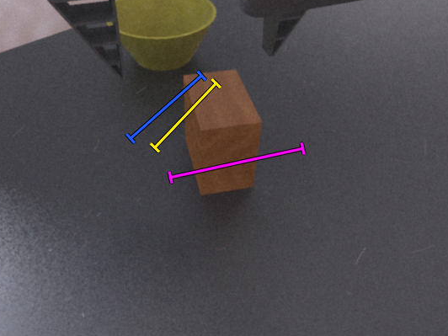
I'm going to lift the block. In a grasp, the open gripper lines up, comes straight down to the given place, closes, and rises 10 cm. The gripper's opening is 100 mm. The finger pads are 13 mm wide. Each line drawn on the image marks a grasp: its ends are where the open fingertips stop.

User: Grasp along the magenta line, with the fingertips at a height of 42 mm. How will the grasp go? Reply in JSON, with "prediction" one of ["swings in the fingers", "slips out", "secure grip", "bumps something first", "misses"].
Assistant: {"prediction": "slips out"}
